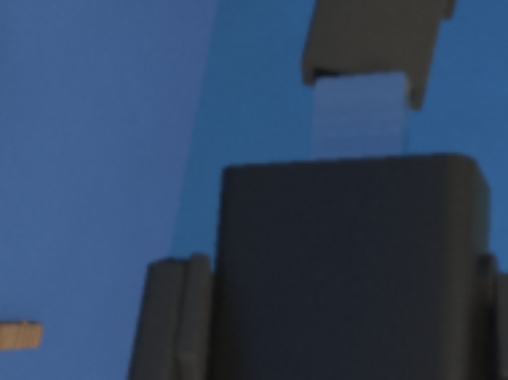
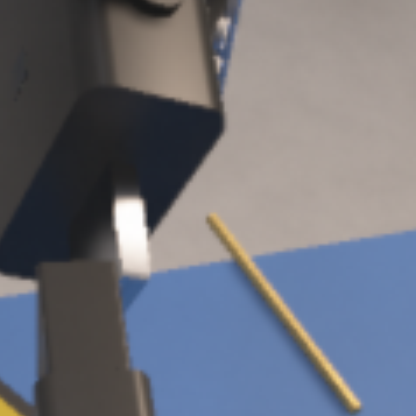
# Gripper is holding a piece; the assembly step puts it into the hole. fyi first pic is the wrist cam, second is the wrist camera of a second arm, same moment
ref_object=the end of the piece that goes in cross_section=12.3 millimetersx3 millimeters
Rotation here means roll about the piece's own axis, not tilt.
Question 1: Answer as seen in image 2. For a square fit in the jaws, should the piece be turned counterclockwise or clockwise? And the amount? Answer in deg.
19° counterclockwise
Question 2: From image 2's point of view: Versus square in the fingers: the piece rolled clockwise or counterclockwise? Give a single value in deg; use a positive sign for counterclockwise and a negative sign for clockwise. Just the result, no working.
-19
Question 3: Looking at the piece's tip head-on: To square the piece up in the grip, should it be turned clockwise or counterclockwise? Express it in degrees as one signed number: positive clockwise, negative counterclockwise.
-19
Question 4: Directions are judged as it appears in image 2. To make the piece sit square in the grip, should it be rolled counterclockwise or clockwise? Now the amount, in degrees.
19° counterclockwise
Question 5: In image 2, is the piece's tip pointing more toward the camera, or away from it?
Toward
